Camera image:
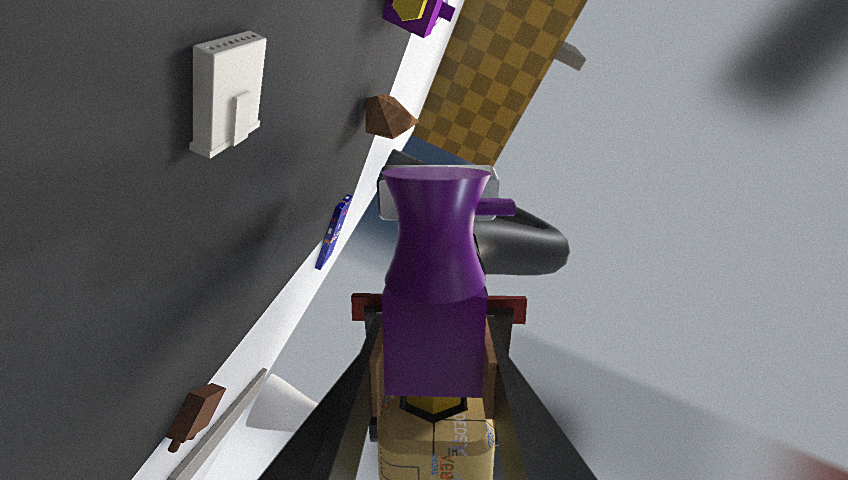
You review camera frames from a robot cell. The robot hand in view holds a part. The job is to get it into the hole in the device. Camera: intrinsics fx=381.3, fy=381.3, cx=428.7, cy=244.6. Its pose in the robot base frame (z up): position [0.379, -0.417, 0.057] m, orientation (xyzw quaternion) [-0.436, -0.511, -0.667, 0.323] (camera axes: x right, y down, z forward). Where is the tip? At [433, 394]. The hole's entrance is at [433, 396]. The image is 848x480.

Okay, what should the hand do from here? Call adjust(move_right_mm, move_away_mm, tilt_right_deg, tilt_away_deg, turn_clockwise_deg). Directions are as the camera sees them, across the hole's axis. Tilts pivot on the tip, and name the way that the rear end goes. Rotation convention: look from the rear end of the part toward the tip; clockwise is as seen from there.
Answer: adjust(0.0, 0.0, 0, 0, 0)
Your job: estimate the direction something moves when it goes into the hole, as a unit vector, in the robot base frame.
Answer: [0.91, 0.01, 0.41]
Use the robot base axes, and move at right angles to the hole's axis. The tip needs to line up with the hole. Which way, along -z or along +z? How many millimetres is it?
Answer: 0 mm
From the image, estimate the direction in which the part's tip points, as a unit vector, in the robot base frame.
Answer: [0.91, 0.01, 0.41]
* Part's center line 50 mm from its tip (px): [435, 238]
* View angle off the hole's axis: 52°
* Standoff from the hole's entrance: 1 mm
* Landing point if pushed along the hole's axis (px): [433, 396]
